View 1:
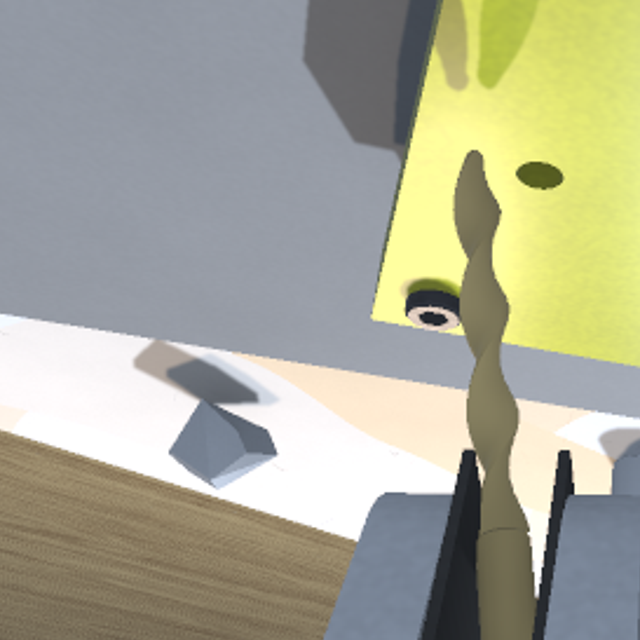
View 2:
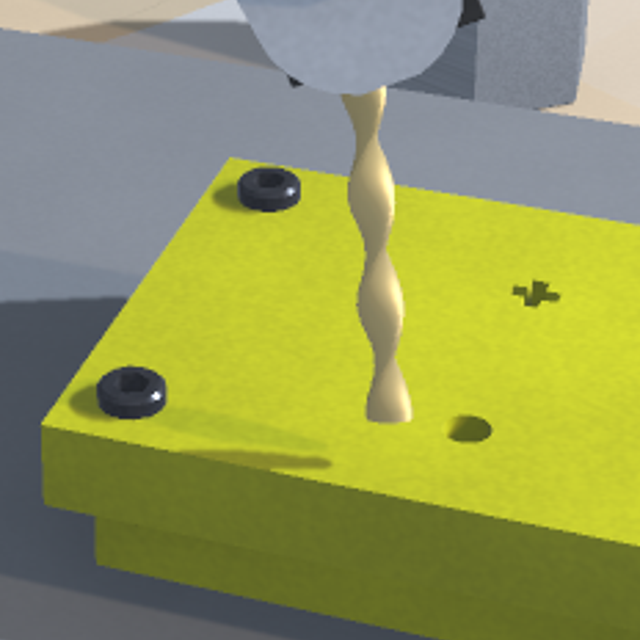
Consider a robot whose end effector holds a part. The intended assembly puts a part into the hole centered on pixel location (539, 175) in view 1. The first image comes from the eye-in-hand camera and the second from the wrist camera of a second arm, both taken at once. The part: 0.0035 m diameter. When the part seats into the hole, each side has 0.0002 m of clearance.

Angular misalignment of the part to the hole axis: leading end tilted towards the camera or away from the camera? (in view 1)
Away
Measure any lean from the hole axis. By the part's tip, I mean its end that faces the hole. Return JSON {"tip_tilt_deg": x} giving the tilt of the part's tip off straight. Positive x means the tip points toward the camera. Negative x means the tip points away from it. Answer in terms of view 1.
{"tip_tilt_deg": -7}
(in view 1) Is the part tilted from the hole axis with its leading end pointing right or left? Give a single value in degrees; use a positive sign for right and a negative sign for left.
-9
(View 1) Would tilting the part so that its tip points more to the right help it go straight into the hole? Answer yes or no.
yes
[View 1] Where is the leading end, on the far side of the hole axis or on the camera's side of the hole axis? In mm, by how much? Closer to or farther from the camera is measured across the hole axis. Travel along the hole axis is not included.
Camera's side, 5.3 mm
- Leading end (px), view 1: (473,165)
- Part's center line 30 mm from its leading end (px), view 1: (501,523)
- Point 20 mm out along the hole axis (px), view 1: (517,399)
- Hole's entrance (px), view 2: (467,429)
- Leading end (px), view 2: (389,418)
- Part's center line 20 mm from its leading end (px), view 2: (368,168)
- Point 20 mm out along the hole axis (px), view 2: (478,203)
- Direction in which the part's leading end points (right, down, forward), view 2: [0.12, 0.93, 0.36]
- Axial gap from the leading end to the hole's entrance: 3.6 mm
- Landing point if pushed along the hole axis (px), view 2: (387,458)
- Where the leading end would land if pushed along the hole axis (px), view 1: (478,126)
